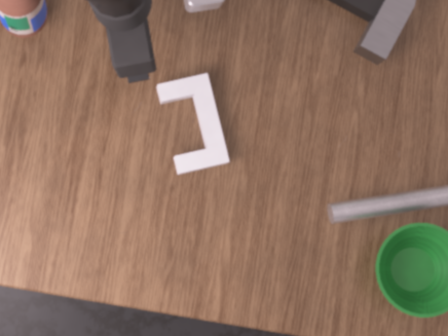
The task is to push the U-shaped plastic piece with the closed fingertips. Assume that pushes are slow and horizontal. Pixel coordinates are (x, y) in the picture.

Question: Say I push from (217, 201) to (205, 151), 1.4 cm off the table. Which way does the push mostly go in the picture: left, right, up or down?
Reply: up

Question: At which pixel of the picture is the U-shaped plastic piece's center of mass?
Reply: (198, 122)

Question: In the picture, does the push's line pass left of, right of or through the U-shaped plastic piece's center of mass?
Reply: Through it

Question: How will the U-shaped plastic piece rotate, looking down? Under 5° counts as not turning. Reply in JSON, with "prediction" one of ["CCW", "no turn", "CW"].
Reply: {"prediction": "no turn"}
